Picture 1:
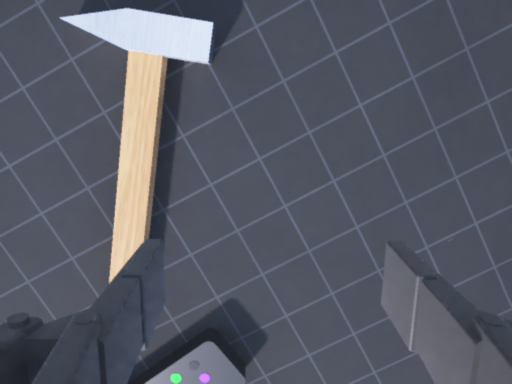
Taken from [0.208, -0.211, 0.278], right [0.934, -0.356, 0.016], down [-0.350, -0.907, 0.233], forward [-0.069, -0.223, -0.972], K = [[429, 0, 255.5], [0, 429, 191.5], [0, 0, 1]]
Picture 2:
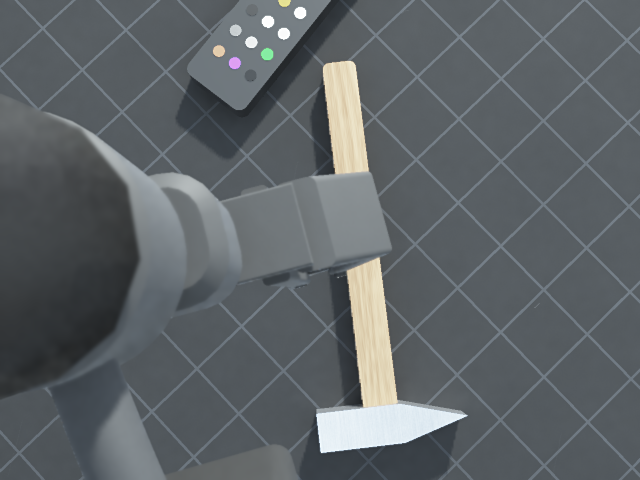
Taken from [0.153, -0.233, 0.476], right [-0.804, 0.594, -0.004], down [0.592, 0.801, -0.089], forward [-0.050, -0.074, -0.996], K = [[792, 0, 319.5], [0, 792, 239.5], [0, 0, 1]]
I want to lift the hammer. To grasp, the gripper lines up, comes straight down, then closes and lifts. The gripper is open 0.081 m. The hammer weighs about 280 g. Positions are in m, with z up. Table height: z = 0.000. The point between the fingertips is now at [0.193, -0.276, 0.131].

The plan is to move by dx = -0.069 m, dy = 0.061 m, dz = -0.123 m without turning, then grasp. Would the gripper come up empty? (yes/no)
no

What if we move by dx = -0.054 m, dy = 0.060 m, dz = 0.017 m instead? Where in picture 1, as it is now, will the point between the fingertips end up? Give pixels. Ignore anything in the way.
[46, 184]

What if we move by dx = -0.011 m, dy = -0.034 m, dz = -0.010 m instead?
[276, 343]
